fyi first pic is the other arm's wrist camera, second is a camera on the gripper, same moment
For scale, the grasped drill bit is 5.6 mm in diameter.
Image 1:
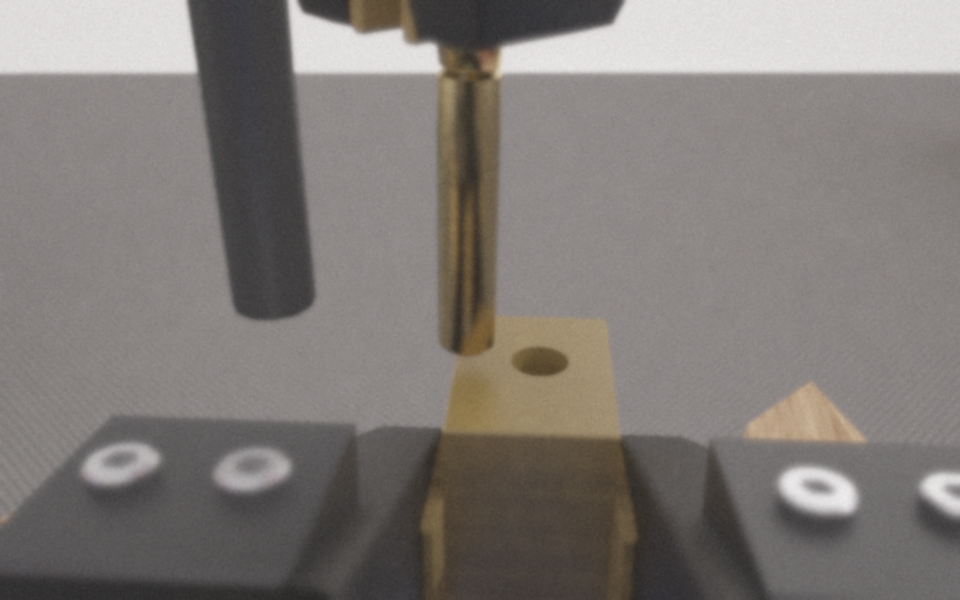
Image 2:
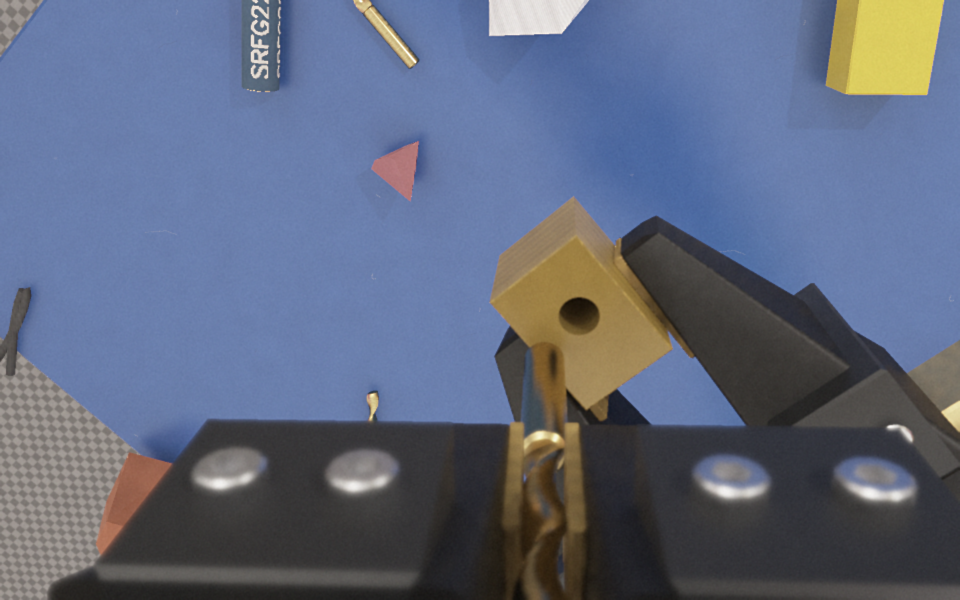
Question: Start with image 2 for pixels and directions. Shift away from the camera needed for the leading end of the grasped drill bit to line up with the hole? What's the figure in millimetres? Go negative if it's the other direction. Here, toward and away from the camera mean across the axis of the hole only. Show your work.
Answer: Image 2: leading end at (544, 358), hole at (579, 316)
Image 1: leading end at (466, 345), hole at (539, 361)
Let g be the gap along the axis, d the offset away from image 2's camera, and s the offset to the right in image 2
s ≈ -4.9 mm
In image 2 it looks 5.7 mm out along the axis: 0.37 g + 0.93 d + 0.05 s = 5.7
In image 1 it looks 1.3 mm out along the axis: 0.86 g - 0.4 d - 0.32 s = 1.3
Solving: g = 2.2 mm, d = 5.5 mm
Answer: -5.5
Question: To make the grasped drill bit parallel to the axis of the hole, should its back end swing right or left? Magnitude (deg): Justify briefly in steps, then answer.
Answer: Leading end at (544, 358)
50 mm back along its center line: (543, 590)
If it were straight, that would be at (534, 596)
The difference has a component of 9.2 px right
At about 11.44 px/mm, that's 9.2 / 11.44 = 0.8 mm
Its back end leans asin(0.8 / 50) = 1° that way, so its leading end points left
Answer: Left, 1 degree
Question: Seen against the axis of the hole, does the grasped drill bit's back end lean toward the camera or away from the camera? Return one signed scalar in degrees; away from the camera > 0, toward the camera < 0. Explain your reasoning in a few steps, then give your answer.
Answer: If it were straight, the grasped drill bit would be seen about 25° from end-on
It's seen about 24° from end-on
Its back end leans 25 - 24 = 1° toward the camera, so its leading end points away from the camera
Answer: -1
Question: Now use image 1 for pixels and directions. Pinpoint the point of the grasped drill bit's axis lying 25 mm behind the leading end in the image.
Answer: (469, 91)
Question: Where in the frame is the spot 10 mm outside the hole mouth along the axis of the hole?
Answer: (542, 271)
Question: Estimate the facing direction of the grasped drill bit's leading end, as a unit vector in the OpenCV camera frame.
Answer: [-0.02, 0.89, 0.46]
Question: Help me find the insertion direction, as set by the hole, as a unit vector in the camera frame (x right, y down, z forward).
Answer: [0.00, 0.89, 0.45]
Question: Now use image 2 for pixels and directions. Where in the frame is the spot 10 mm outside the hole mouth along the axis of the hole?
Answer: (580, 344)
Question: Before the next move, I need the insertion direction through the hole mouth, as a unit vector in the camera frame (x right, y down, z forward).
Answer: [0.08, -0.35, 0.93]
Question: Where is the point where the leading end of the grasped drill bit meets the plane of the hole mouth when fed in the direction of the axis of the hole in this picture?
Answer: (544, 352)
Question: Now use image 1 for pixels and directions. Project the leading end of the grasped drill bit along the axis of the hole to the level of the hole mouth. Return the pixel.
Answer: (466, 365)
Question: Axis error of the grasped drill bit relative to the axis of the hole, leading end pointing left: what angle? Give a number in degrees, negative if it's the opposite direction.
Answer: +1
